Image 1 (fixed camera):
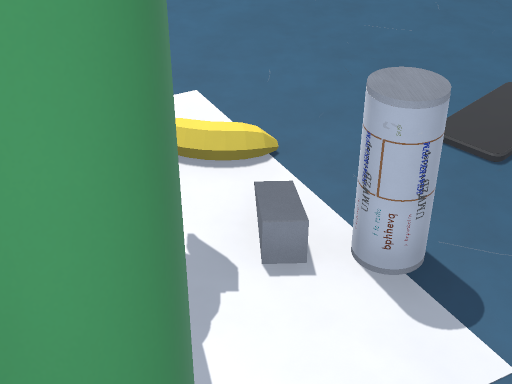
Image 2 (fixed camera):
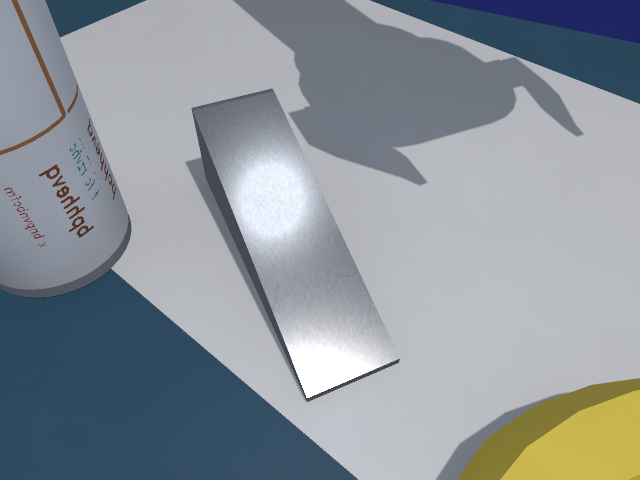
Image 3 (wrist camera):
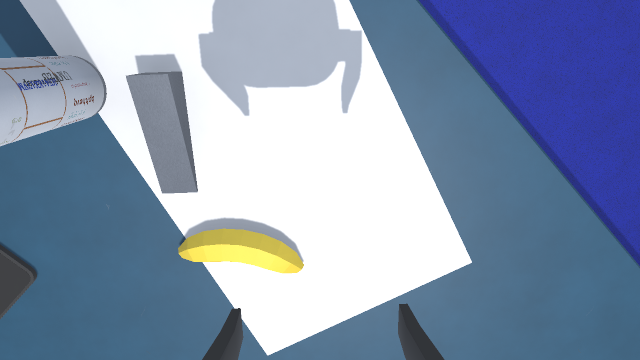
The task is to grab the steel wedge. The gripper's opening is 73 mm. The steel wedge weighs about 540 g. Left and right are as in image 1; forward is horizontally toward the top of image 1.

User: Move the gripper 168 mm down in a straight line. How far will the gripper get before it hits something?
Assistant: All the way
